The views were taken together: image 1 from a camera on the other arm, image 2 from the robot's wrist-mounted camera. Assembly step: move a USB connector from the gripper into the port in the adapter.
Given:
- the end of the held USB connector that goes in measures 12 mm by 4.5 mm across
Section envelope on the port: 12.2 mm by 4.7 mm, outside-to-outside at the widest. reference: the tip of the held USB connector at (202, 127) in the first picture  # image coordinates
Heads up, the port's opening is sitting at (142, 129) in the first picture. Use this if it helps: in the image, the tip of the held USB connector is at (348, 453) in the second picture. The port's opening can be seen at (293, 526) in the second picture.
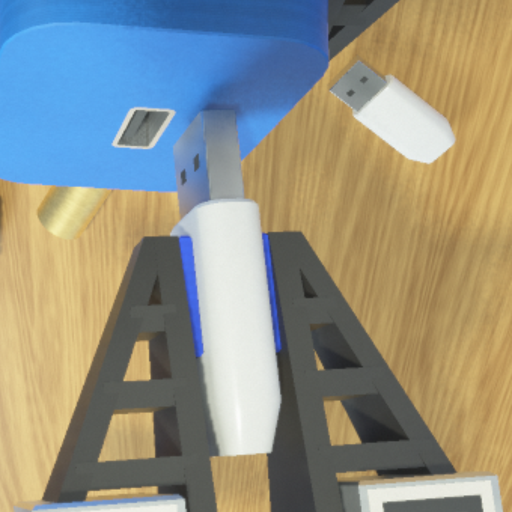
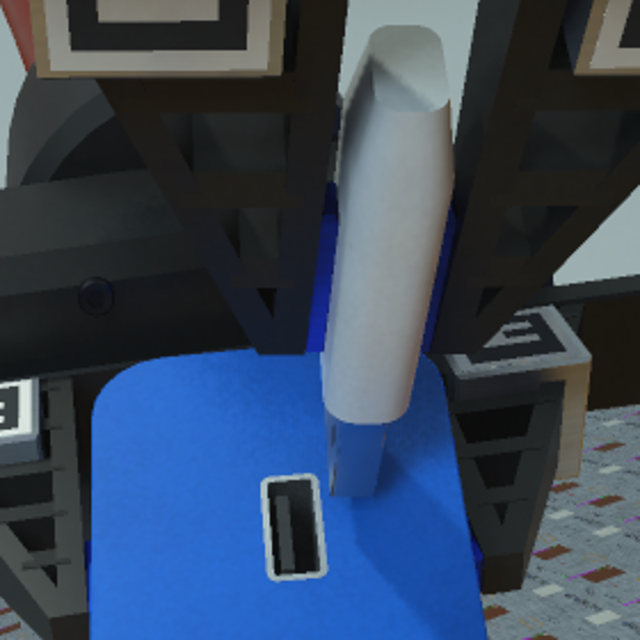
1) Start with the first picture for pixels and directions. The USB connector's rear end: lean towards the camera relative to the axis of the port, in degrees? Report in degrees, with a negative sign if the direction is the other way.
-1
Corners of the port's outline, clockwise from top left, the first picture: (135, 109), (170, 111), (148, 146), (116, 144)
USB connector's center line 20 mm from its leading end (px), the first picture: (218, 277)
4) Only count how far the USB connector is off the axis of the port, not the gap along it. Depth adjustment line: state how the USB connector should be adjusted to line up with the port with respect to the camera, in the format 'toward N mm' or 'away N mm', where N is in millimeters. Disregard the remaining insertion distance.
away 5.1 mm
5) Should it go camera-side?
No.
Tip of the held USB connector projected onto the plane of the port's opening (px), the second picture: (348, 468)
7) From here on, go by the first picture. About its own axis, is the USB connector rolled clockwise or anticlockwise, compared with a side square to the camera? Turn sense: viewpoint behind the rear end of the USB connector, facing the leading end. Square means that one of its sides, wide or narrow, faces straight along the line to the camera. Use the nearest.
Clockwise
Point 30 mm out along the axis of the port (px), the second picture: (282, 297)
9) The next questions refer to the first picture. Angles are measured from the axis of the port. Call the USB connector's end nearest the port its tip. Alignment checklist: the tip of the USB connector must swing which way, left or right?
right
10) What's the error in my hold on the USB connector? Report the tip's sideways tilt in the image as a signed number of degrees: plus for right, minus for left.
-6°
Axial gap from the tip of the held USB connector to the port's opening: 2.3 mm
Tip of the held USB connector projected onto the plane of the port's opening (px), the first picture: (202, 110)
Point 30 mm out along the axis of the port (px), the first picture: (140, 343)
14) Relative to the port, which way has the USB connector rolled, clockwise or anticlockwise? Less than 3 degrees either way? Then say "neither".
neither
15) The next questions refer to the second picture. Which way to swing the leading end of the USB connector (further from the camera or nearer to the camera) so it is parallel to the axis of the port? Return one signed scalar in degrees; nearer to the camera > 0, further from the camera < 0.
-1
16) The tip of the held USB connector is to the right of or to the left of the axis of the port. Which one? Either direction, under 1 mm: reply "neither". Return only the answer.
Right
